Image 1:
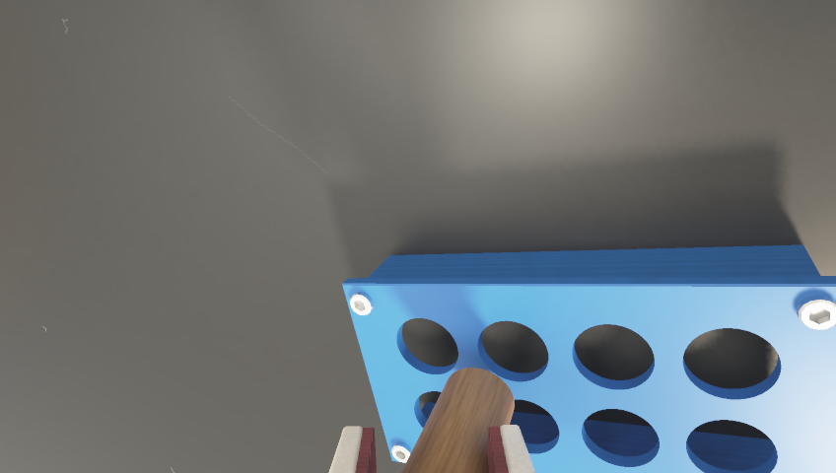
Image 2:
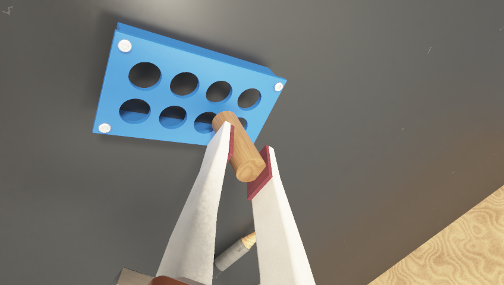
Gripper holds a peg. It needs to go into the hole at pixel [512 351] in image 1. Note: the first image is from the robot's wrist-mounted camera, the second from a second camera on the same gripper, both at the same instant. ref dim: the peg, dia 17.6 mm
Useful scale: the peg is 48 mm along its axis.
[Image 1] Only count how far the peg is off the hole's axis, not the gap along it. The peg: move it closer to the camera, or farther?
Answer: Closer
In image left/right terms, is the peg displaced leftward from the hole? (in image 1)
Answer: Yes
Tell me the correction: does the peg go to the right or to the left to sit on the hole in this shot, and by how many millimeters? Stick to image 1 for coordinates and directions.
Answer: To the right, 3.0 millimeters
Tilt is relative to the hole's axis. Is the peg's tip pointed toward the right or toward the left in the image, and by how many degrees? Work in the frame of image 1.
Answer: Toward the left, 2°
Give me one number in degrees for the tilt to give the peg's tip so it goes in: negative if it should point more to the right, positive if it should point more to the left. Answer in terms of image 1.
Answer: -2°
